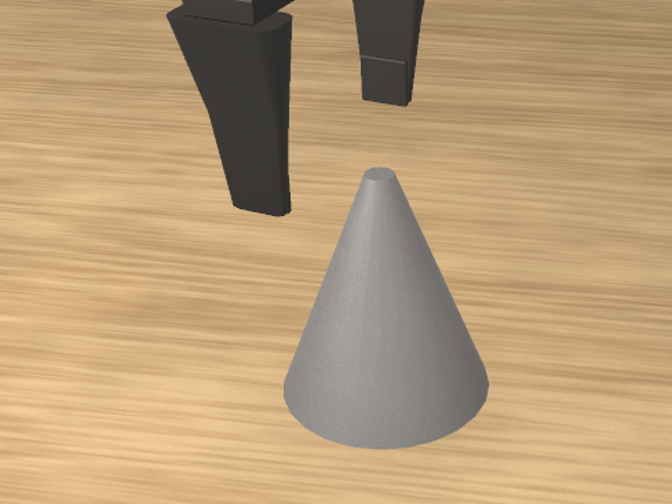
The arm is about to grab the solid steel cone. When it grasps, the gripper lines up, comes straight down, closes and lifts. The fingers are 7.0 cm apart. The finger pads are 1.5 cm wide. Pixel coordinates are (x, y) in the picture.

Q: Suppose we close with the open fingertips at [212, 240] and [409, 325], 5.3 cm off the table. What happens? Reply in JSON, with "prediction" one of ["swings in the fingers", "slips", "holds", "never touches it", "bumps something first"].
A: {"prediction": "never touches it"}
